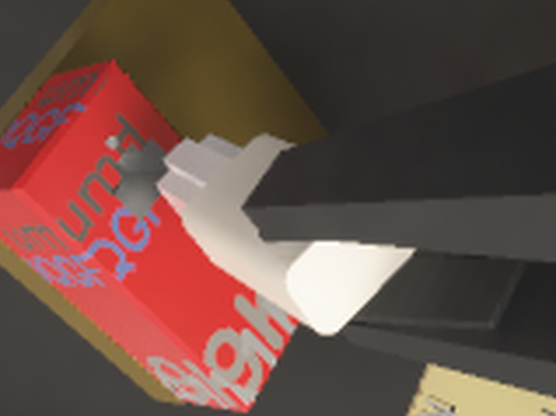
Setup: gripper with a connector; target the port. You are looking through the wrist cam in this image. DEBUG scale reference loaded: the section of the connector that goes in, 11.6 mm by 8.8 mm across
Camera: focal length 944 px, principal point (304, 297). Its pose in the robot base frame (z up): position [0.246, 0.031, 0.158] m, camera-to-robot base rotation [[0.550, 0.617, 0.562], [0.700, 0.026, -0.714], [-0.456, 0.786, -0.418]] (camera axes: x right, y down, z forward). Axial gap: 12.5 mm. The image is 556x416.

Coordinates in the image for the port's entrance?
(146, 179)
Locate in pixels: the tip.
(193, 173)
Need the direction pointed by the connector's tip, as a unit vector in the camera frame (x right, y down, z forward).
[-0.55, -0.35, 0.76]
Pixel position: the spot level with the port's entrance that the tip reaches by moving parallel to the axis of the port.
(146, 179)
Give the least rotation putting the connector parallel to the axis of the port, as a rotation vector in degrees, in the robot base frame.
[-20, 0, 6]
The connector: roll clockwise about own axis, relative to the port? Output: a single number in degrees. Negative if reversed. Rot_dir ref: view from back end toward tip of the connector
2
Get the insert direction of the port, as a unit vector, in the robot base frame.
[0.00, -1.00, 0.00]
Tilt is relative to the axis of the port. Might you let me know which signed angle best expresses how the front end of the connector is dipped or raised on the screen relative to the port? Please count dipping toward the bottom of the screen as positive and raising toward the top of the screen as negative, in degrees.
-17°
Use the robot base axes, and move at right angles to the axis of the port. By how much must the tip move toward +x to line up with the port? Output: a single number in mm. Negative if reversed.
0
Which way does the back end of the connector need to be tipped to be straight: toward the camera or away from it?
The back end needs to be tipped away from the camera.
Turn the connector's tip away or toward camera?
toward
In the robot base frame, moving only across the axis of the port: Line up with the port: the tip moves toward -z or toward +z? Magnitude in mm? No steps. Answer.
0 mm
